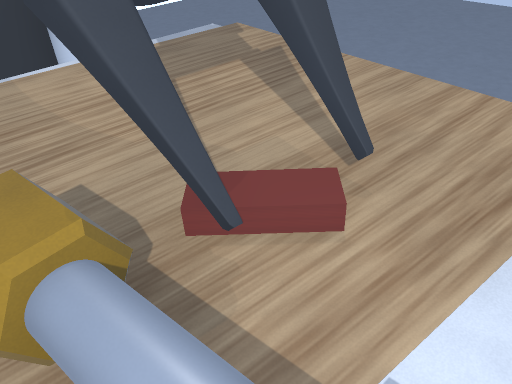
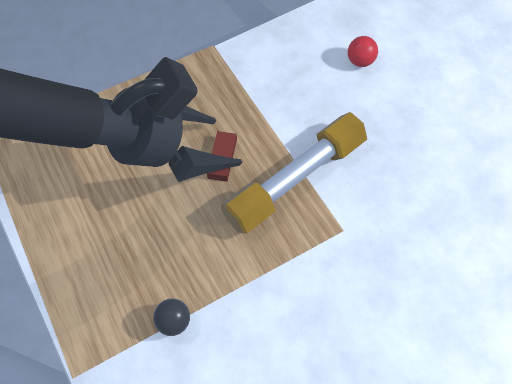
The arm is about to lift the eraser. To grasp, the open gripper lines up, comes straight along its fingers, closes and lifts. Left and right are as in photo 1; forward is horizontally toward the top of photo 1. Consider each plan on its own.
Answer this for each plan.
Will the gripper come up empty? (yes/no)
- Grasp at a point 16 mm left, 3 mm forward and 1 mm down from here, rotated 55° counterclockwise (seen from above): no
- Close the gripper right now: yes
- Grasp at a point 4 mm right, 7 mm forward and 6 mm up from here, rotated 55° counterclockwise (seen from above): yes
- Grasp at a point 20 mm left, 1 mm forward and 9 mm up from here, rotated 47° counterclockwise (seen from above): yes
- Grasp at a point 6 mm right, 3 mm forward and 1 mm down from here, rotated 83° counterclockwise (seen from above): yes
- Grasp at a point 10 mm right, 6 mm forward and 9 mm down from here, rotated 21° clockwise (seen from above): yes
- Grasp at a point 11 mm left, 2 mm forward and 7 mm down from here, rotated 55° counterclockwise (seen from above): no
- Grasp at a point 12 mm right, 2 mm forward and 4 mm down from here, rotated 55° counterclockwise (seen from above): no
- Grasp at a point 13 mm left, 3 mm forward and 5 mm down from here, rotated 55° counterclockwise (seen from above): no
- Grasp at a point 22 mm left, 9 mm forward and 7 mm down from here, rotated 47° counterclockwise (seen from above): no
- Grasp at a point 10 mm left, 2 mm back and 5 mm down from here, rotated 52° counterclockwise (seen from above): no
